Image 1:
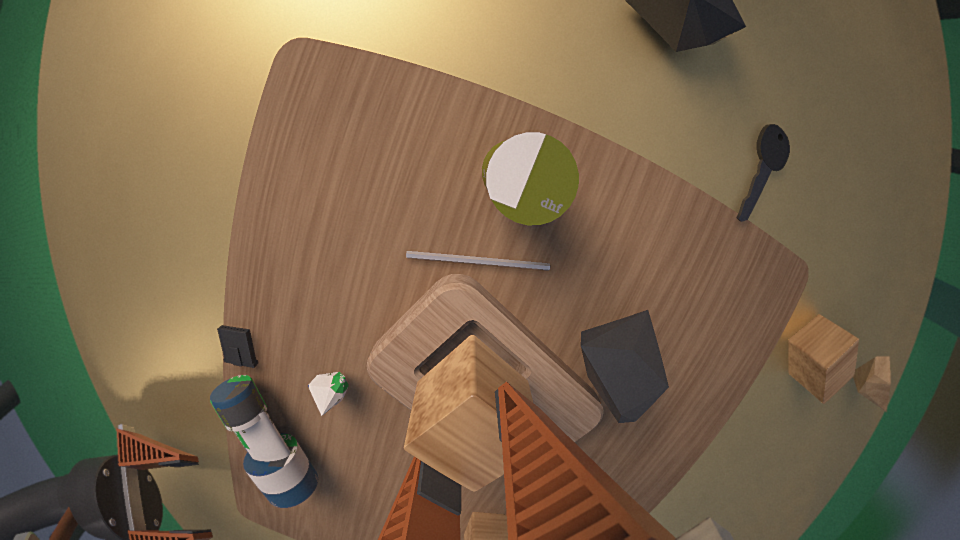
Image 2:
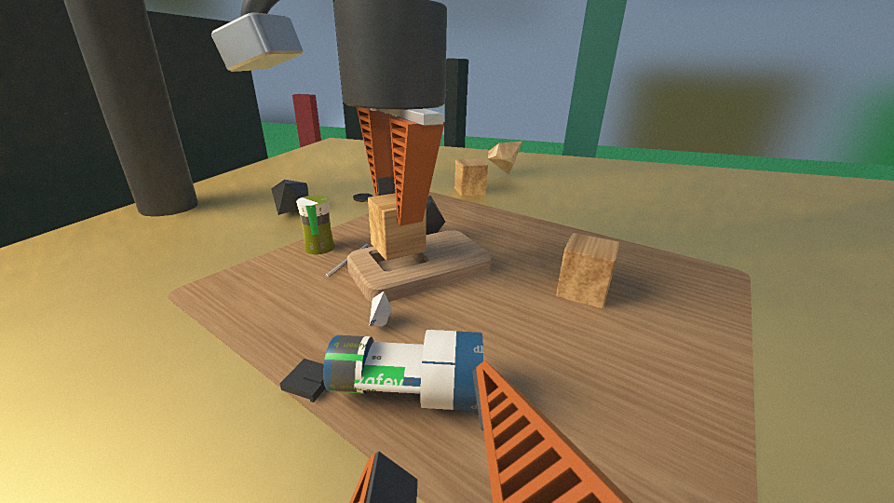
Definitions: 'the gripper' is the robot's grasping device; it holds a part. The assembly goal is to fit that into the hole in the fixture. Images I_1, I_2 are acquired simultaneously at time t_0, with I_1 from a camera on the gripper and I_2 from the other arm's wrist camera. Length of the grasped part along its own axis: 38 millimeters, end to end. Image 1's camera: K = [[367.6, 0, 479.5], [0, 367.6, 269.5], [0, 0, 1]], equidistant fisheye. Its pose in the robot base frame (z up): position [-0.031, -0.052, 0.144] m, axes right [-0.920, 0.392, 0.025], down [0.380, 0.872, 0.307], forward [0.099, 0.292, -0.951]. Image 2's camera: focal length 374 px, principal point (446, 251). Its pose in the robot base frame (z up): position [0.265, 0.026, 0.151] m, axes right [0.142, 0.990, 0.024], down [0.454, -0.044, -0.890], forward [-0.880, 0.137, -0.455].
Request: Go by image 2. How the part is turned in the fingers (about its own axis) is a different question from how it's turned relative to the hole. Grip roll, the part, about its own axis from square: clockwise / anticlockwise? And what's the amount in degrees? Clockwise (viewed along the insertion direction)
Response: 0 degrees
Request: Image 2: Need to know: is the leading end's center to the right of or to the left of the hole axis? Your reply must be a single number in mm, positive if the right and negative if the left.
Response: 0.0
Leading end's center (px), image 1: (472, 383)
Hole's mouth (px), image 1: (472, 372)
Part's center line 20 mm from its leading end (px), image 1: (473, 415)
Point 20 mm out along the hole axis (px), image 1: (473, 402)
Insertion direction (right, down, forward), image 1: [-0.03, -0.31, 0.95]
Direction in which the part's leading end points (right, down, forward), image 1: [-0.03, -0.31, 0.95]
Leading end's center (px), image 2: (398, 247)
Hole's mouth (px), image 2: (398, 256)
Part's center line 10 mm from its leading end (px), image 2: (397, 235)
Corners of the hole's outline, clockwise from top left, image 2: (370, 251), (409, 243), (427, 260), (386, 270)
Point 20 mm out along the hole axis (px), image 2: (397, 232)
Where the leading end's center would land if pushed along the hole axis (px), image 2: (398, 256)
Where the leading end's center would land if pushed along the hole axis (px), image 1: (472, 372)
